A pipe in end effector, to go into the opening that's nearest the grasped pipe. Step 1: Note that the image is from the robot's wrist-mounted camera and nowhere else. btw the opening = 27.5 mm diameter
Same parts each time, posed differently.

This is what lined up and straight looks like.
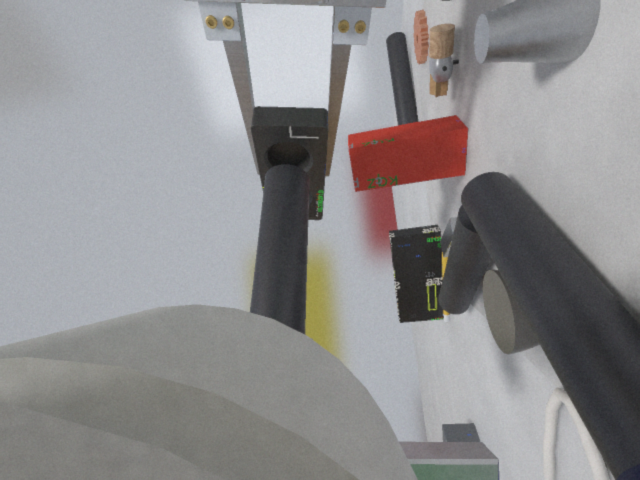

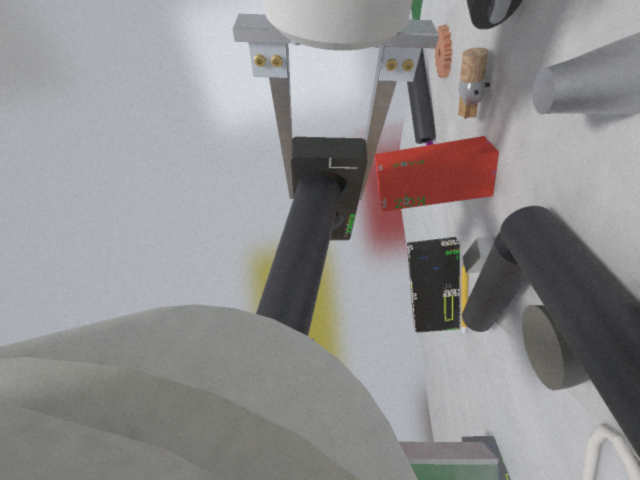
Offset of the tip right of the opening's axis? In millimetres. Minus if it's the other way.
-3.3
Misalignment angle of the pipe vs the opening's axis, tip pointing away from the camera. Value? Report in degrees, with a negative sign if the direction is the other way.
5
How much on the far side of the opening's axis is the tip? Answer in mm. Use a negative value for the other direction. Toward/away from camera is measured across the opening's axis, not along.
-2.8
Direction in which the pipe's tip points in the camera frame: [0.20, -0.81, 0.54]

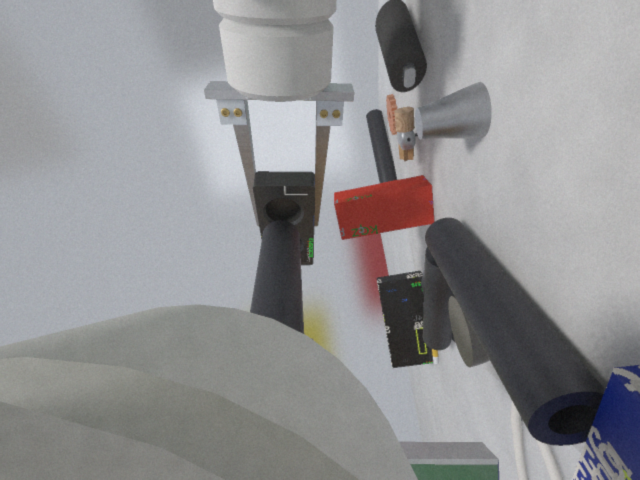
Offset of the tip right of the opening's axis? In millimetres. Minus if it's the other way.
-0.5
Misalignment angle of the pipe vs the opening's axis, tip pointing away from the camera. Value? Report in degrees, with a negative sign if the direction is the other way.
22
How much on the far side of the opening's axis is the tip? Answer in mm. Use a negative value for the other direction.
2.8
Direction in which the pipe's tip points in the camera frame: [-0.08, -0.48, 0.87]

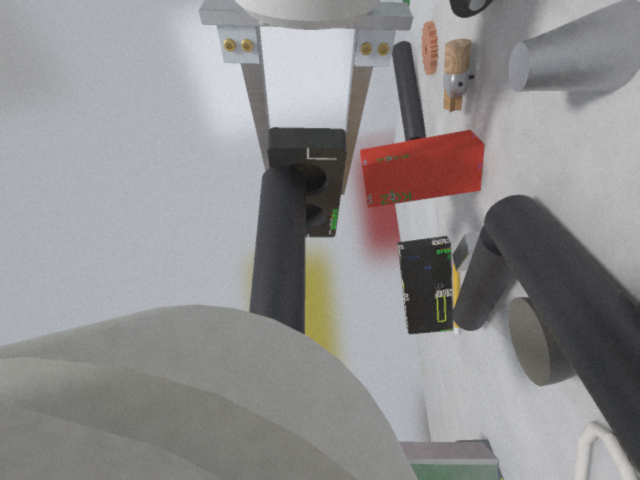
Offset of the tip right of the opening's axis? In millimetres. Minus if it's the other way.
-12.7
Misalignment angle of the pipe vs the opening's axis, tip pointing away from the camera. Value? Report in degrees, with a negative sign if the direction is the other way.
0
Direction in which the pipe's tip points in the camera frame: [-0.02, -0.86, 0.51]

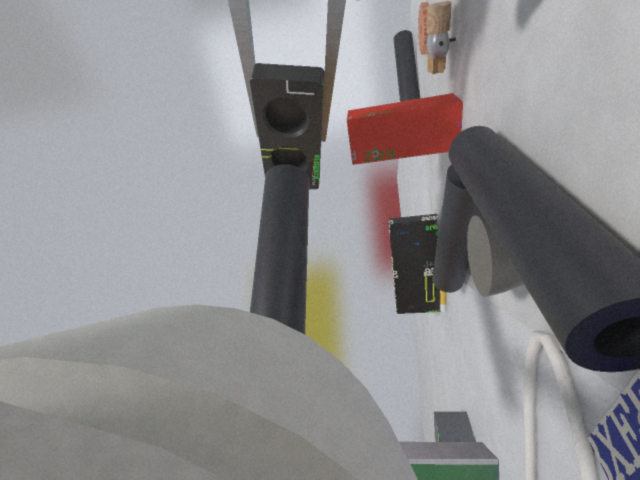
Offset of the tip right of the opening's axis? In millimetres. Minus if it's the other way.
7.2
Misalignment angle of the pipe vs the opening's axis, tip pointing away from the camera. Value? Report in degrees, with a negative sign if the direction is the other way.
-2
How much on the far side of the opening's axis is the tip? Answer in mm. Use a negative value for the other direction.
7.7
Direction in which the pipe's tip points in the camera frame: [0.01, -0.87, 0.50]

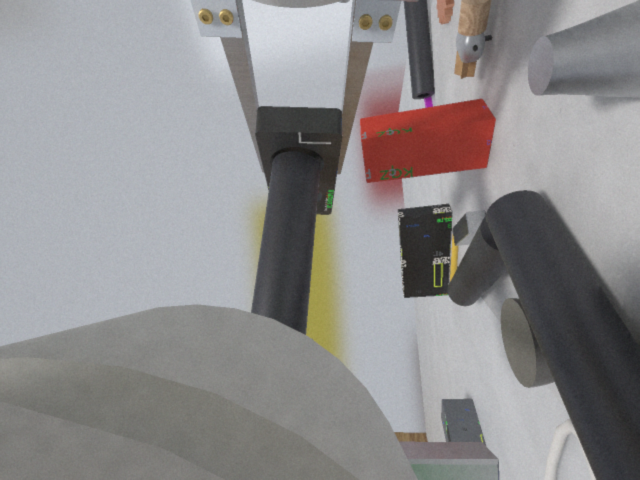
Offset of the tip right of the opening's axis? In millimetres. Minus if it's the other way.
-0.2
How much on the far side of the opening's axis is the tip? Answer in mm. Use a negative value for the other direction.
-2.1
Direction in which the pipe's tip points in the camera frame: [0.07, -0.93, 0.35]

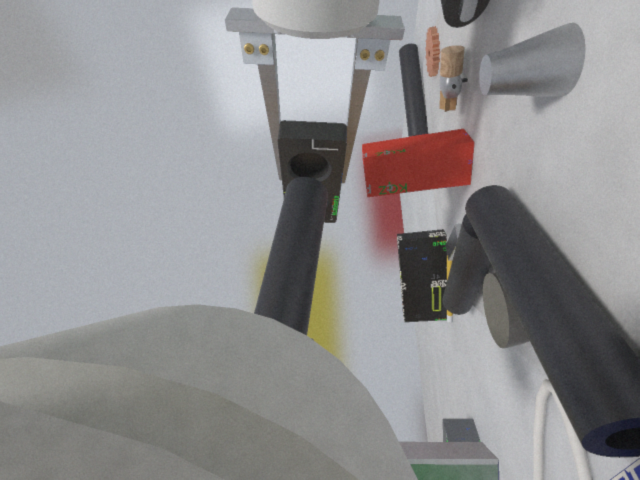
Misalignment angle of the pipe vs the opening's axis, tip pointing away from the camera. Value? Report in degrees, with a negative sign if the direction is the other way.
7
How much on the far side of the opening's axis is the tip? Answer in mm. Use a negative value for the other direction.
-6.8
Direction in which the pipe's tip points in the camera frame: [0.12, -0.79, 0.60]

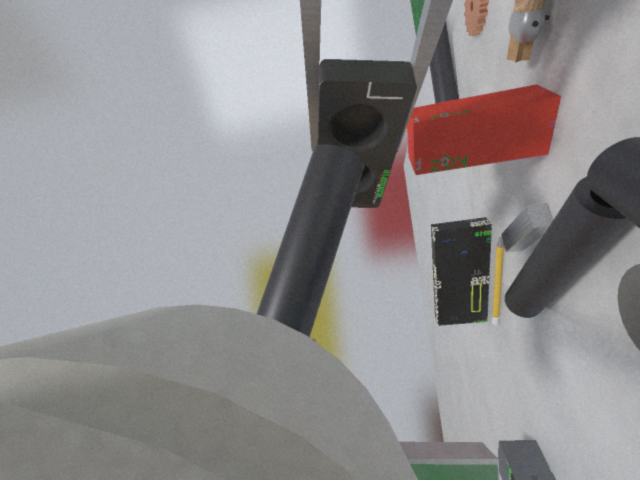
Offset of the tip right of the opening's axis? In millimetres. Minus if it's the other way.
-10.5
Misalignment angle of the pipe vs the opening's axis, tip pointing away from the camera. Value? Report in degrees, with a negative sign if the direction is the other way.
-19
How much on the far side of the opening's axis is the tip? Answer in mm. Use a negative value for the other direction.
3.8
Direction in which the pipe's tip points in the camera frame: [0.31, -0.94, 0.15]
